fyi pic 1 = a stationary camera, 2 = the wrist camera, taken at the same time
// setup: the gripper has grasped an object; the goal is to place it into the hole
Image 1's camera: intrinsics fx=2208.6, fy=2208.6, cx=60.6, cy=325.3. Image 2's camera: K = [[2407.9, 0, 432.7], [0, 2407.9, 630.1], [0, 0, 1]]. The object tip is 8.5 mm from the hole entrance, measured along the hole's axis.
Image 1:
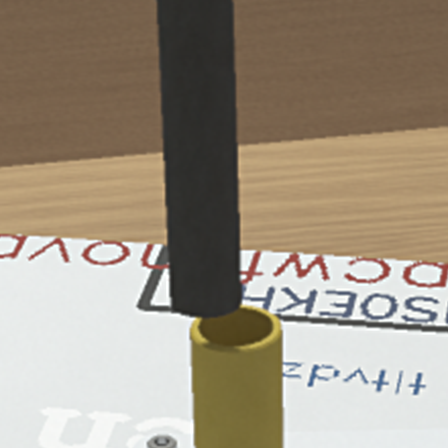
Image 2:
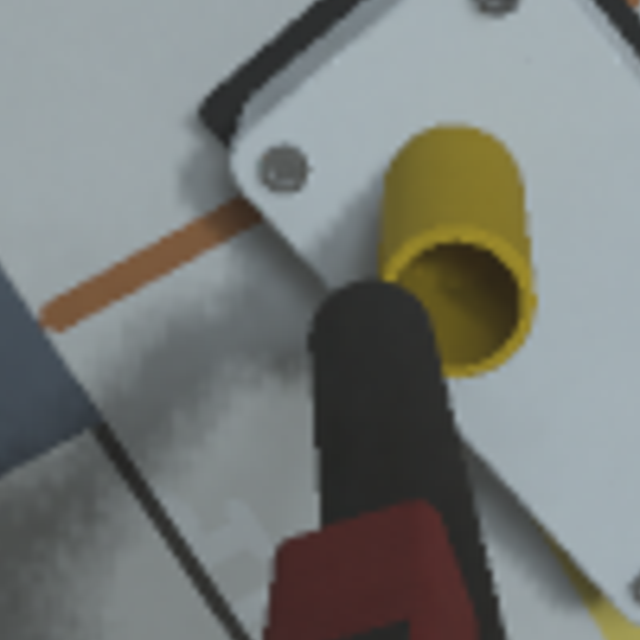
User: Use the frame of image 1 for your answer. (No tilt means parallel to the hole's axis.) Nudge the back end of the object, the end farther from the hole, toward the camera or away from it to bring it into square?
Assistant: Toward the camera

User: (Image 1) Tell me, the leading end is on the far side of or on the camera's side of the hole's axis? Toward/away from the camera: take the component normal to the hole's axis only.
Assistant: camera's side

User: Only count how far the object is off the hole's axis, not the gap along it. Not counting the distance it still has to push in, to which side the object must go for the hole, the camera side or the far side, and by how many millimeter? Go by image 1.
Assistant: To the far side, 6.3 mm.

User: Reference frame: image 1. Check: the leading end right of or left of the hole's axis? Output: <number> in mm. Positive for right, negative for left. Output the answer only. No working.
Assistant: -4.8

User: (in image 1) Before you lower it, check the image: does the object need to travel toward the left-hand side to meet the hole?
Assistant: No
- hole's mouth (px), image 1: (235, 326)
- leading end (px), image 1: (206, 302)
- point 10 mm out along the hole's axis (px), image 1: (234, 274)
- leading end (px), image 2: (371, 340)
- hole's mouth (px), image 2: (456, 305)
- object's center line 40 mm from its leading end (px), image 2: (394, 488)
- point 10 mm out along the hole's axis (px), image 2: (456, 341)
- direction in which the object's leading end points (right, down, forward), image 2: [-0.07, -0.40, 0.92]
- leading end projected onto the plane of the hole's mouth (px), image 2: (373, 310)
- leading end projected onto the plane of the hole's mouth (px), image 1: (207, 347)
